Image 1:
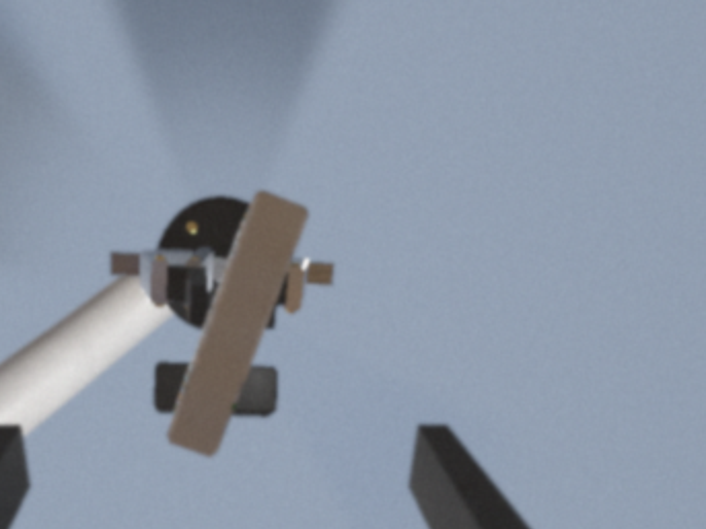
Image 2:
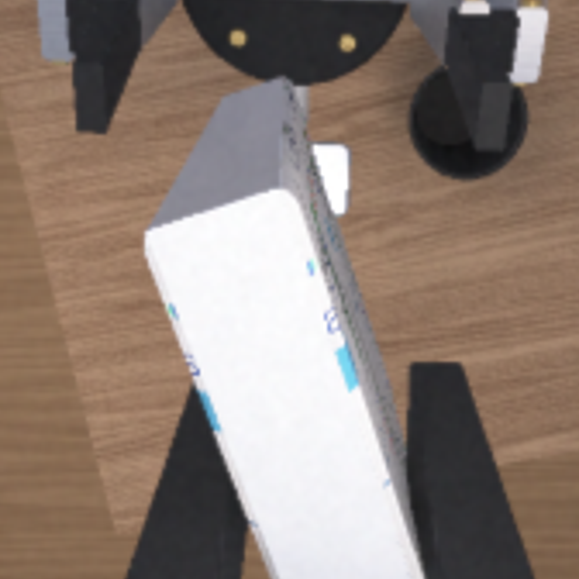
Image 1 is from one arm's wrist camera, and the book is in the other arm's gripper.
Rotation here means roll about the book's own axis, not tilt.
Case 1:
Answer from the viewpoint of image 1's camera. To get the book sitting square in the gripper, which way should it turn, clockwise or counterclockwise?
counterclockwise

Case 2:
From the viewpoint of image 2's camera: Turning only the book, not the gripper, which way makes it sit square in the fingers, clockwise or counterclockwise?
clockwise

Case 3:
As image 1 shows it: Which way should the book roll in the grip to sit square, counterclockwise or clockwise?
counterclockwise
